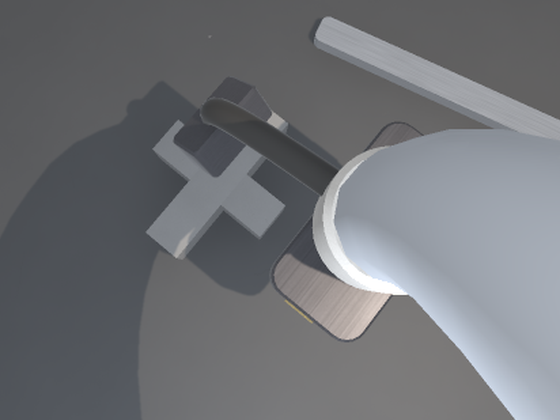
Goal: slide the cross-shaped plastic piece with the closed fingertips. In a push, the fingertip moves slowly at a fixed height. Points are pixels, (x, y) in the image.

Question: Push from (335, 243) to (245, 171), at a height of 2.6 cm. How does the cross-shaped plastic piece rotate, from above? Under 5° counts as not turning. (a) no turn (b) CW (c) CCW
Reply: c
